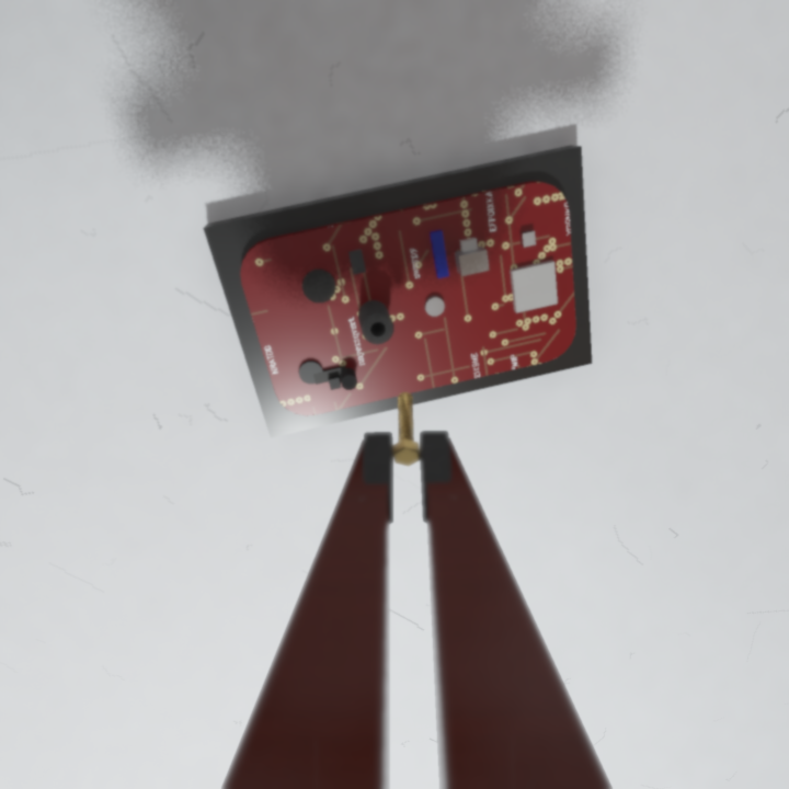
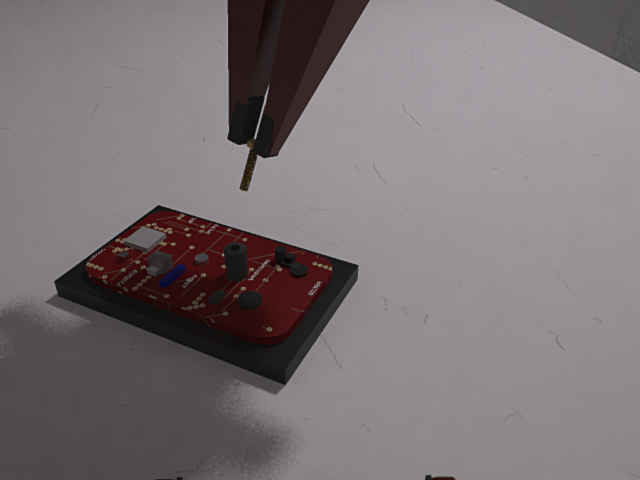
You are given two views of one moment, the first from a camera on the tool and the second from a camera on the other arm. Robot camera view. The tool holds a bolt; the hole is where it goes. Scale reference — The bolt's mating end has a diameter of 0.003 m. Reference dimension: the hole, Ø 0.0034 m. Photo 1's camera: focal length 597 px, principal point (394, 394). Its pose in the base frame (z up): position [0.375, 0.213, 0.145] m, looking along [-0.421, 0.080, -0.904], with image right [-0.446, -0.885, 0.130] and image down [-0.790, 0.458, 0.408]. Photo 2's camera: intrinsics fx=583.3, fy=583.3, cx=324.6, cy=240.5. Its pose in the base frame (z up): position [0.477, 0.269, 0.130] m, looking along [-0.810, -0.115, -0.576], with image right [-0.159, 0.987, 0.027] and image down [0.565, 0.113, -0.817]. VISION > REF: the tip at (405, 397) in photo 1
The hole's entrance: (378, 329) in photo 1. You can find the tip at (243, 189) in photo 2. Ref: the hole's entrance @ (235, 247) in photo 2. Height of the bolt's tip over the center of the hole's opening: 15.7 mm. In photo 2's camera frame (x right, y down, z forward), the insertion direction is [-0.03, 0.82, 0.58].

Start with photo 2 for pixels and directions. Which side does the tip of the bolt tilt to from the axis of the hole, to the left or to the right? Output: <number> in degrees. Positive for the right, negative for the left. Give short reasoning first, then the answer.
Tip at (243, 189)
10 mm back along its center line: (251, 160)
If it were straight, that would be at (241, 161)
The difference has a component of 9.8 px to the right
At about 3.27 px/mm, that's 9.8 / 3.27 = 3.0 mm
Its rear end leans asin(3.0 / 10) = 17° that way, so its tip points to the left
Answer: -17

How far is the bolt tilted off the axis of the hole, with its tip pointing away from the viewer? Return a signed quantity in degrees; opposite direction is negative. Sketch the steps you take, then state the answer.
Tip at (243, 189)
10 mm back along its center line: (251, 160)
If it were straight, that would be at (241, 161)
The difference has a component of 1.9 px away from the viewer
At about 1.51 px/mm, that's 1.9 / 1.51 = 1.3 mm
Its rear end leans asin(1.3 / 10) = 7° that way, so its tip points toward the viewer
Answer: -7

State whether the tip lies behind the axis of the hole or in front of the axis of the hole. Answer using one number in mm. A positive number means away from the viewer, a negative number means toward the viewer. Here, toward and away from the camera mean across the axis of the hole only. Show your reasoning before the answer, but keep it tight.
Photo 2: tip at (243, 189), hole at (235, 247)
Photo 1: tip at (405, 397), hole at (378, 329)
Let g be the gap along the axis, d the offset away from photo 2's camera, and s the offset to the right in photo 2
s ≈ 4.0 mm
In photo 2 it looks 18.1 mm out along the axis: 0.81 g + 0.58 d - 0.01 s = 18.1
In photo 1 it looks 14.6 mm out along the axis: 0.33 g + 0.84 d + 0.44 s = 14.6
Solving: g = 15.9 mm, d = 9.0 mm
Answer: +9.0

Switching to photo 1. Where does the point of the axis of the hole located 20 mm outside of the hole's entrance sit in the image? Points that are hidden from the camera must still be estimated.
(389, 362)

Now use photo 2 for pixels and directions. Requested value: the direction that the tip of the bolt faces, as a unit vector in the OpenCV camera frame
[-0.30, 0.87, 0.40]

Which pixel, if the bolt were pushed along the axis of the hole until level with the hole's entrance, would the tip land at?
(246, 230)

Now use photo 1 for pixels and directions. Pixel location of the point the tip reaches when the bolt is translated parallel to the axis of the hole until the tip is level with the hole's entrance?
(395, 368)

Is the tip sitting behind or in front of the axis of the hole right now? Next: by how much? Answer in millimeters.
10.0 mm behind
